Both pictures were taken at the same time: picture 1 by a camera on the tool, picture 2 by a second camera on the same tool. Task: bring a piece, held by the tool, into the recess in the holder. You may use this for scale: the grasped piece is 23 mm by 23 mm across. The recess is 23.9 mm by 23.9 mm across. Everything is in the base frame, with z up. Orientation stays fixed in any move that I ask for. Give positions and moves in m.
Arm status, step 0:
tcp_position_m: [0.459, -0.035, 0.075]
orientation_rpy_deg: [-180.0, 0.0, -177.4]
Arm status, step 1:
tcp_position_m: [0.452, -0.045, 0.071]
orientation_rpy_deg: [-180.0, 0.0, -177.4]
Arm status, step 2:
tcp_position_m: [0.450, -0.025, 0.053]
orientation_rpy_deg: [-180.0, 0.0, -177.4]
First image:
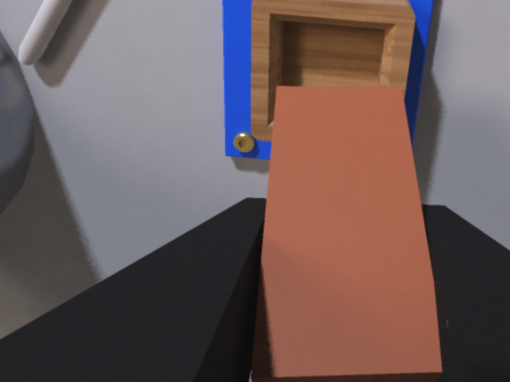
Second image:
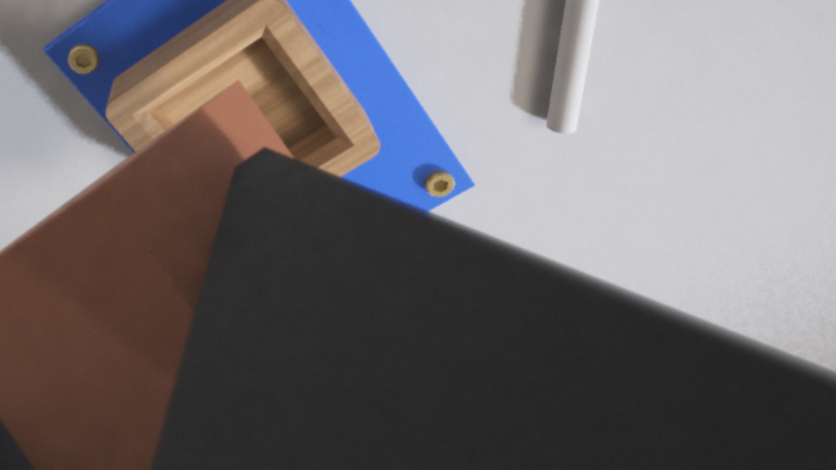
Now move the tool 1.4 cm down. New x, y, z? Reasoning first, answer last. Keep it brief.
Now at [0.450, -0.025, 0.053]
Move by [0.000, 0.000, -0.014]
x: 0.450 + 0.000 = 0.450
y: -0.025 + 0.000 = -0.025
z: 0.053 - 0.014 = 0.039
Final answer: [0.450, -0.025, 0.039]
